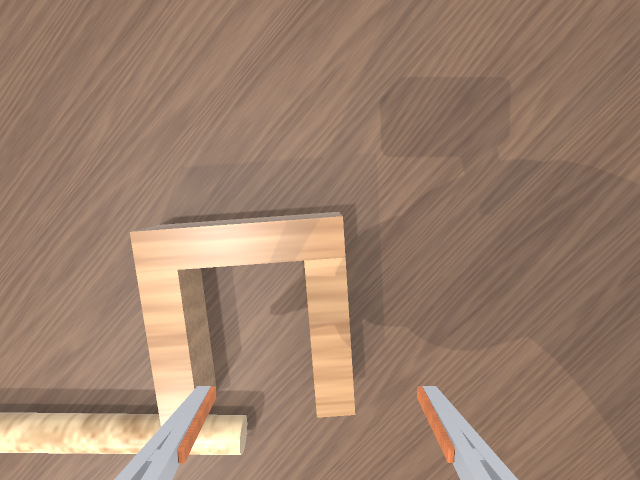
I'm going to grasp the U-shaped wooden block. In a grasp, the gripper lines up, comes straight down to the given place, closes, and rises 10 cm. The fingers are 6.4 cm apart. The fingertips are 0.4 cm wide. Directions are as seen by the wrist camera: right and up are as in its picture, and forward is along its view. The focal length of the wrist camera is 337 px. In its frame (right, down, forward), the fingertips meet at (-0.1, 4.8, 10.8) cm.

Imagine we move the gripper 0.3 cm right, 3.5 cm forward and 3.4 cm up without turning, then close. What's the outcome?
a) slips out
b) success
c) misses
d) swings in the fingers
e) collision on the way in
b

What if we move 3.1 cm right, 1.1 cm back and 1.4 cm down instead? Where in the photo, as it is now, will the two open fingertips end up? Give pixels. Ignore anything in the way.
(314, 460) and (537, 459)

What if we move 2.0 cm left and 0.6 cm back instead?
(143, 401) and (357, 401)
